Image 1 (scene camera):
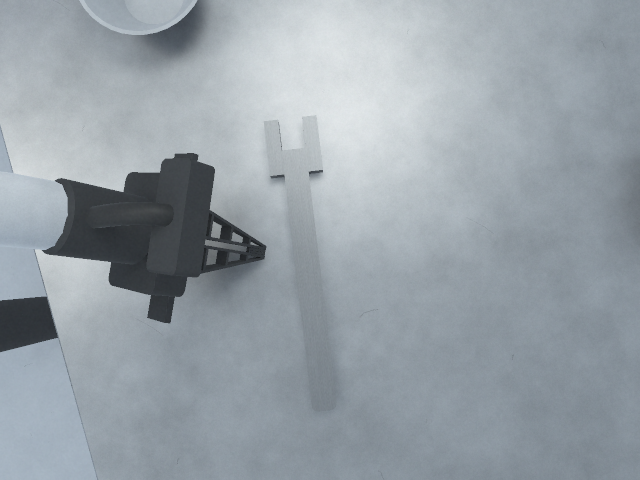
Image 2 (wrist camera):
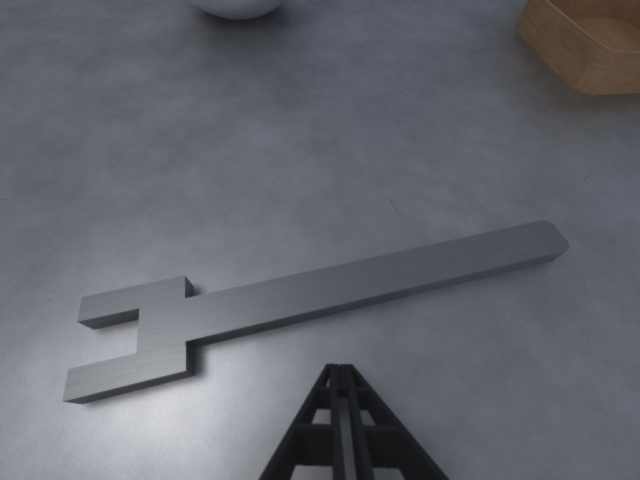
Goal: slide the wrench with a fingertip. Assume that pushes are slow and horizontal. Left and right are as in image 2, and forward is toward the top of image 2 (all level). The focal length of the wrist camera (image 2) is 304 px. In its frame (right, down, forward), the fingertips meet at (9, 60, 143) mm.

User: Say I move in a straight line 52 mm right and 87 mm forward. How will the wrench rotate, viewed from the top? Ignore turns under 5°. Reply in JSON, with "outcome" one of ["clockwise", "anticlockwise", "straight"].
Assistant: {"outcome": "anticlockwise"}

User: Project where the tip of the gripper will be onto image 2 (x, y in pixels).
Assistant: (418, 220)

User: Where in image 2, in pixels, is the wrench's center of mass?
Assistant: (322, 292)
